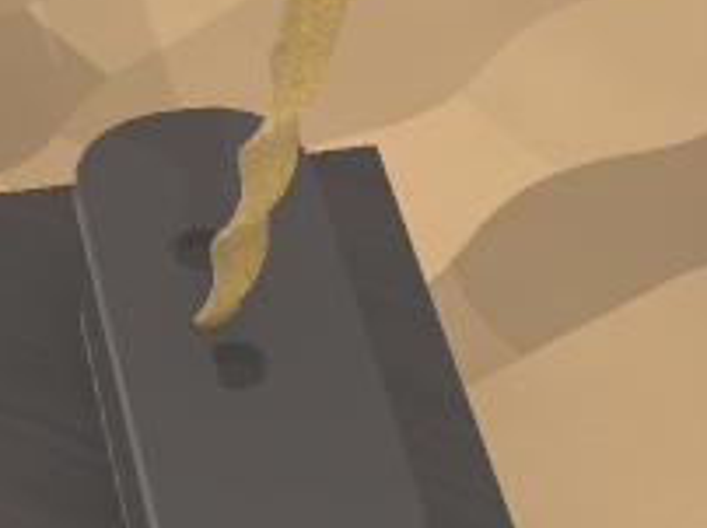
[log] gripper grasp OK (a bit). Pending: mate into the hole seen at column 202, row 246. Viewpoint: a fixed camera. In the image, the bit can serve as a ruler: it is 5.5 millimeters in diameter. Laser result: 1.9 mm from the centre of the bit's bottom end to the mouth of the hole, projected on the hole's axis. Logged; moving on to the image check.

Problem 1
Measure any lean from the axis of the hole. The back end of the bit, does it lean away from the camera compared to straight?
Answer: No
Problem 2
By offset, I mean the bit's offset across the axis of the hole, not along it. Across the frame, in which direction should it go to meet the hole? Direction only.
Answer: left
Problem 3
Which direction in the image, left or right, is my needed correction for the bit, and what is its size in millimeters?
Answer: Left, 1.4 mm
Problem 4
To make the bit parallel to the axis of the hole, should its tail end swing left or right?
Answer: Left
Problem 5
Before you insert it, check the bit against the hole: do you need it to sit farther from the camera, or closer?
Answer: Farther
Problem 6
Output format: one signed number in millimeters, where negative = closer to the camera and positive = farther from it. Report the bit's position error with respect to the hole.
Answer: -11.9
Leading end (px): [217, 313]
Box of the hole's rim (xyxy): [171, 225, 234, 268]
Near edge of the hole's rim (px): [202, 268]
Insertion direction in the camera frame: [0.07, 0.72, 0.69]
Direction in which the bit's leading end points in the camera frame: [-0.12, 0.61, 0.78]
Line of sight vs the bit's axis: 40°
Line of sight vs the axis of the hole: 47°
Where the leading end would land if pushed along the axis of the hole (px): [217, 326]
